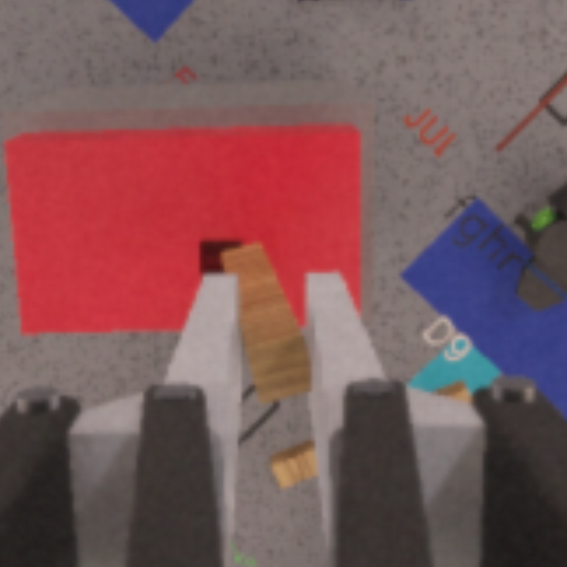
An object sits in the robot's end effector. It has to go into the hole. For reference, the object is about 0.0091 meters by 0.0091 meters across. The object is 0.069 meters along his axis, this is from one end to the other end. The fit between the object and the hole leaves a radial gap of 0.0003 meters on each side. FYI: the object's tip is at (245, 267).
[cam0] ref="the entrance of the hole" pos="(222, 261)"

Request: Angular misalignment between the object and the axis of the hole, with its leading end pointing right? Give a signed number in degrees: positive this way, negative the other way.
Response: -6
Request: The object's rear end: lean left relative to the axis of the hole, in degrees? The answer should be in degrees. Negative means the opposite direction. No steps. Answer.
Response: -6
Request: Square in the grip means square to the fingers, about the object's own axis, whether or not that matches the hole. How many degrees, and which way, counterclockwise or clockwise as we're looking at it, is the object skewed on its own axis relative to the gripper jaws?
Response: 13 degrees counterclockwise
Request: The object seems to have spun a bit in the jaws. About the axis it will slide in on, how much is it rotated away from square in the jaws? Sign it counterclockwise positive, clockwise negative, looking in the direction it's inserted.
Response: 13°
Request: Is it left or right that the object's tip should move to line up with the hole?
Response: Left
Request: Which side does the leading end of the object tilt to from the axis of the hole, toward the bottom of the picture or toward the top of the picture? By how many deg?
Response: 1° down
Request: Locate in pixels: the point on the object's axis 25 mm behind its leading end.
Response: (256, 296)
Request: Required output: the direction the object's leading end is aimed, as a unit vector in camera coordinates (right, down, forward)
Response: [-0.09, -0.25, 0.96]
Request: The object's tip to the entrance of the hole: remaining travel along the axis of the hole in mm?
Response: Hard to tell from nearly end-on: about 0 to 11 mm. A side view would settle it.
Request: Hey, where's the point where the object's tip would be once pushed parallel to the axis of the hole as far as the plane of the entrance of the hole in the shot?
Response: (245, 265)
